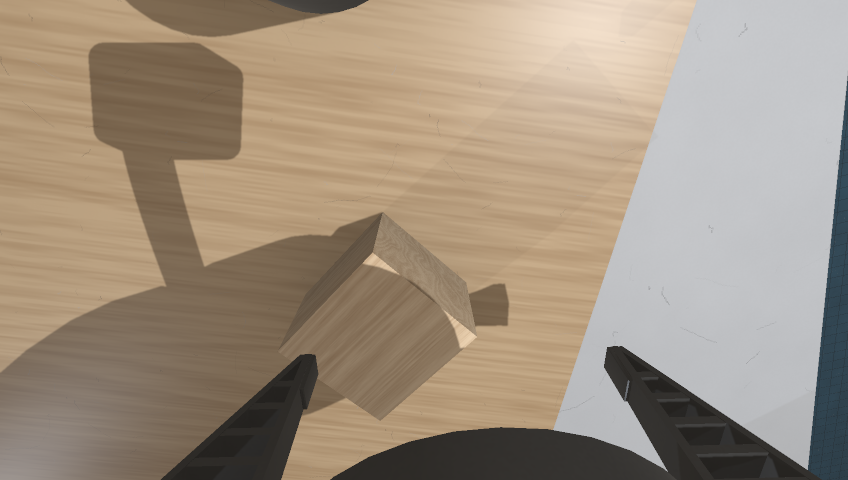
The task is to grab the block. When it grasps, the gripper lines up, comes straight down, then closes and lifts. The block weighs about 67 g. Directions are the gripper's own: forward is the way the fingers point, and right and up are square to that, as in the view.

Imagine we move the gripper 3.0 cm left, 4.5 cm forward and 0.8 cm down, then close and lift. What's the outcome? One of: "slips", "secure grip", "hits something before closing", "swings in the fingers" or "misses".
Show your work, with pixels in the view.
Open fingertips: [272, 311] and [488, 305]
Their height above the table: 1.8 cm
Way in: clear.
The fingers overlap it by 2.4 cm from their tips.
Width at the pads: 7.2 cm
Once gripped, the pads press on it head-on.
Weight: about 67 g
Center of mass: [381, 313], 0.0 cm horizontally from the middle of where it's gripped
The pads can hold that.
Answer: secure grip

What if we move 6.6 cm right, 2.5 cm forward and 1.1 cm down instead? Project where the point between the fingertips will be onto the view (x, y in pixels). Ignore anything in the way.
[632, 338]

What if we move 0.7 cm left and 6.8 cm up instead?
[434, 142]
